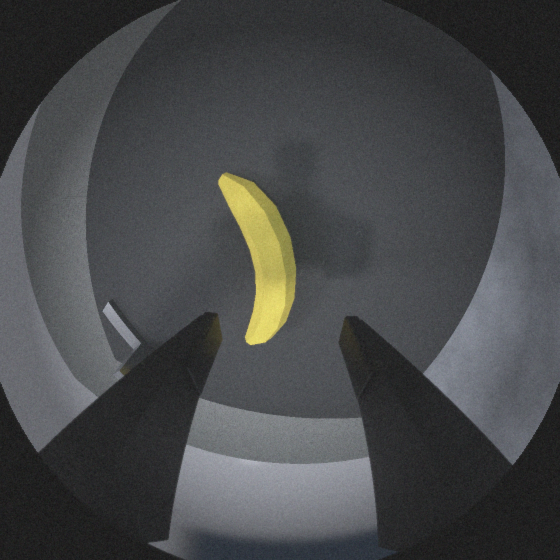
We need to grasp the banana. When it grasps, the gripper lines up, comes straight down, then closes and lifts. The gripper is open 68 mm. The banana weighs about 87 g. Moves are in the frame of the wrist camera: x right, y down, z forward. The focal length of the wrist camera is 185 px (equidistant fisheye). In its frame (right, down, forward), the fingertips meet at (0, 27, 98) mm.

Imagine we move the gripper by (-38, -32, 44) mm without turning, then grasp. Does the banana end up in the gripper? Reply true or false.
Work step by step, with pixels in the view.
Open fingertips: (194, 272) and (275, 274)
Their height above the table: 21 mm
Way in: a finger hits the banana at (285, 276).
Answer: false
